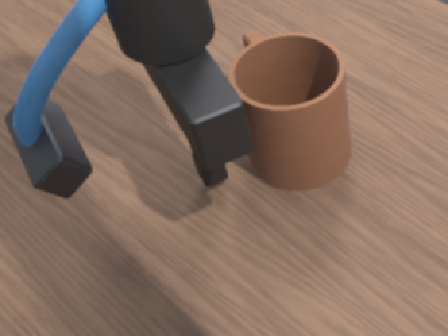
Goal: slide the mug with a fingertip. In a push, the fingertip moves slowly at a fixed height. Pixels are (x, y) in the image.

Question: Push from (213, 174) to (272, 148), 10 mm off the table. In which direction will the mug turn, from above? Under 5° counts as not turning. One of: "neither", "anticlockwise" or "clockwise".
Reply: neither
